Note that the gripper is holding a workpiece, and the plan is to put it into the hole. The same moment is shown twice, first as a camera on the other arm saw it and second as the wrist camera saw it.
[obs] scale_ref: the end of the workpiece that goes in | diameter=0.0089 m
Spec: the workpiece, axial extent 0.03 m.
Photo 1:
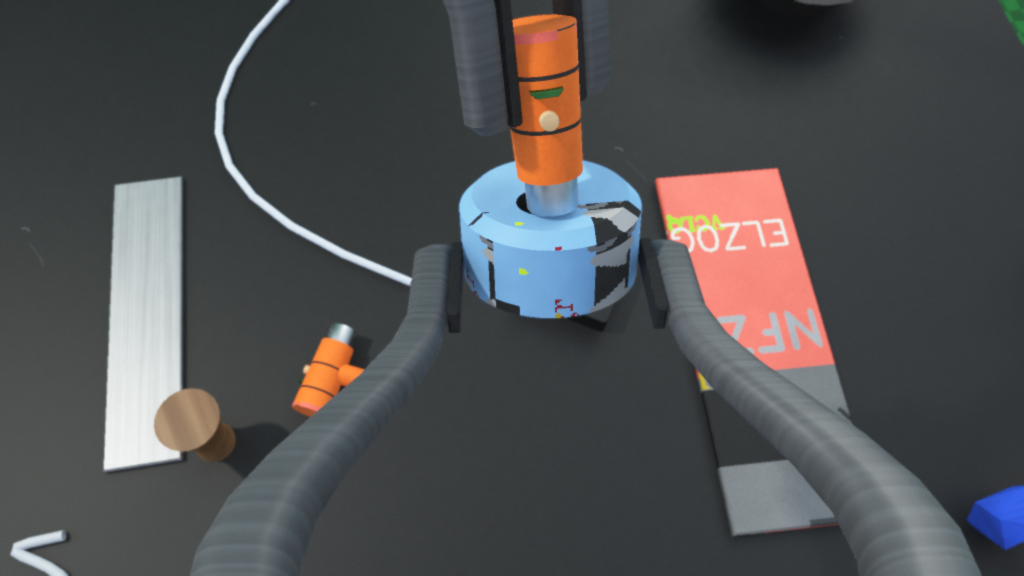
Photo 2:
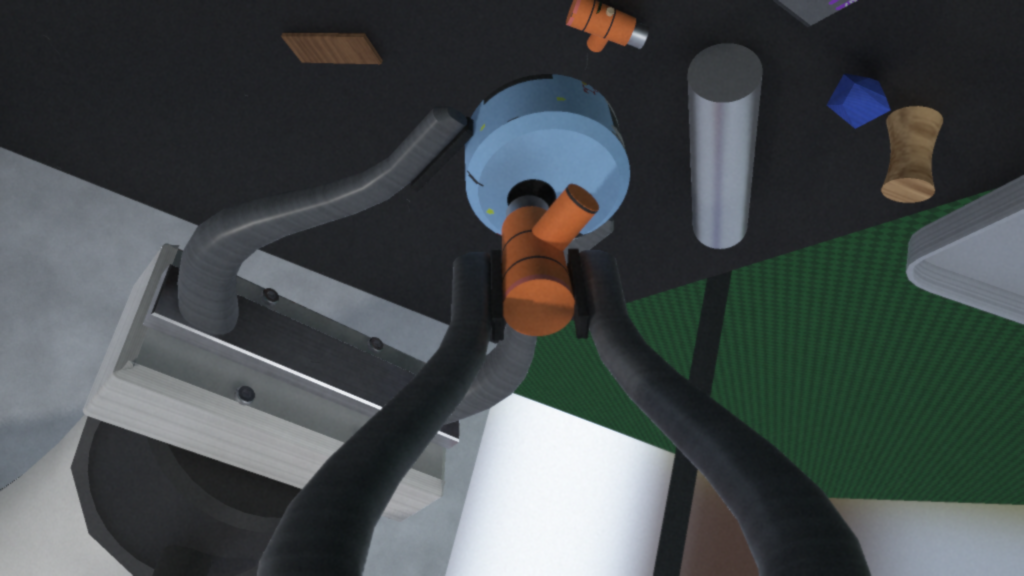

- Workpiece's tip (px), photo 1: (553,206)
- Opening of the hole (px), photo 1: (544,201)
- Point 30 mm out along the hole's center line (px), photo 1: (543,28)
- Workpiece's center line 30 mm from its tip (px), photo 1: (536,26)
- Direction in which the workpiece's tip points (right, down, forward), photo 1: [0.11, 0.87, 0.49]
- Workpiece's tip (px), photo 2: (527,213)
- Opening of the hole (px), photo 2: (531,199)
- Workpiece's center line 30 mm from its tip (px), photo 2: (538,307)
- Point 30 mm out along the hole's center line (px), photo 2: (544,307)
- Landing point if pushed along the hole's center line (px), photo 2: (527,211)
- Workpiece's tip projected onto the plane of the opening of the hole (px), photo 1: (553,209)
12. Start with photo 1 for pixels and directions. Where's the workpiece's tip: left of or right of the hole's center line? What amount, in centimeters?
Right, 0.2 cm
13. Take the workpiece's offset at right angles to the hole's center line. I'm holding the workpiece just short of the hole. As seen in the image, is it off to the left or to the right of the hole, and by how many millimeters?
To the right, 2 mm
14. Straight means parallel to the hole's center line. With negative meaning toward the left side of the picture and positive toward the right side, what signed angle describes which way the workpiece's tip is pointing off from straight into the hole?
+5.2°
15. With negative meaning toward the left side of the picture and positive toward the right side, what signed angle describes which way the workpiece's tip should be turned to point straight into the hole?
-5.2°
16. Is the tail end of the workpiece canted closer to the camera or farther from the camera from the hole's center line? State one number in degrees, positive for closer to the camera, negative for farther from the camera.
-4.5
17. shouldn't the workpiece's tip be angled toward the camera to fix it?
no
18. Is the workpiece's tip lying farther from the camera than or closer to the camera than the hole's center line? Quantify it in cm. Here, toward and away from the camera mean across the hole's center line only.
Closer, 0.3 cm
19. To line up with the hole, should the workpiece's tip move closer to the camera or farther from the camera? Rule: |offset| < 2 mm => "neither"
Farther
